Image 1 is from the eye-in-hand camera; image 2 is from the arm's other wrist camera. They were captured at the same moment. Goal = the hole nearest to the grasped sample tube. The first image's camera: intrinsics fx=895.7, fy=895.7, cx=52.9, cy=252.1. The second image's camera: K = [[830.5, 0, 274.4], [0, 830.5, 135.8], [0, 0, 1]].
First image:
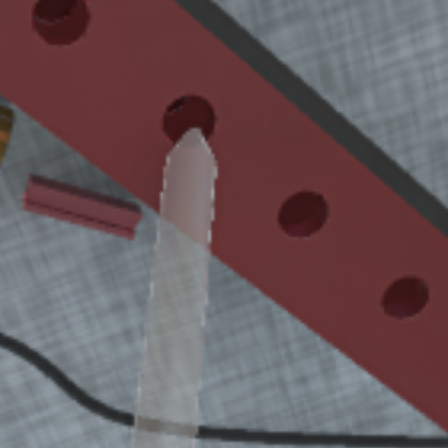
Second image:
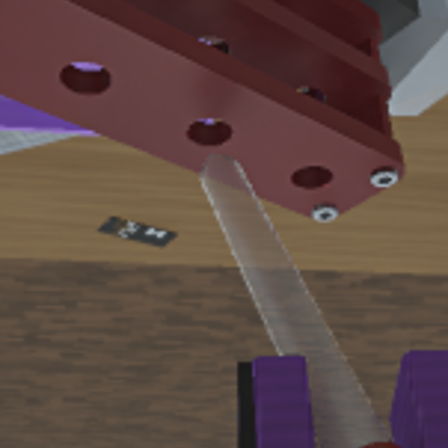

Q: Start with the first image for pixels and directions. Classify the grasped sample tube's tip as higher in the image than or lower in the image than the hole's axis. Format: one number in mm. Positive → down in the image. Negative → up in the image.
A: 0

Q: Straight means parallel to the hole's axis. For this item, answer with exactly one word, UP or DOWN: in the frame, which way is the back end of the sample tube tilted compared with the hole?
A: DOWN

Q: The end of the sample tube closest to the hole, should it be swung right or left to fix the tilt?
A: It should be swung left.

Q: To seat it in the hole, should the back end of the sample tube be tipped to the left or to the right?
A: right
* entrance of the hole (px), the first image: (189, 122)
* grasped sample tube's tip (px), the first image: (194, 132)
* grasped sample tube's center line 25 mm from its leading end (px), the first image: (183, 242)
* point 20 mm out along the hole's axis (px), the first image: (215, 157)
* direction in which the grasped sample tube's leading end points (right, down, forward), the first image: [0.16, -0.78, 0.60]
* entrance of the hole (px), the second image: (209, 133)
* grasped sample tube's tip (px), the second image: (212, 157)
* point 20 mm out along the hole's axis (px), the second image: (210, 214)
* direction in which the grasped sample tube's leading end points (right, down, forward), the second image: [-0.29, -0.43, 0.86]
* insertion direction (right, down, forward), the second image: [-0.05, -0.81, 0.58]
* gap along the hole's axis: 6 mm
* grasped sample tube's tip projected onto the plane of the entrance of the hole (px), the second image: (212, 133)
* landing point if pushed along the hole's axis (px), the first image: (186, 122)

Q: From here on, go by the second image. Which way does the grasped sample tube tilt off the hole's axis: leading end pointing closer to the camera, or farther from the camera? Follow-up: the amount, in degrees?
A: 28 degrees farther
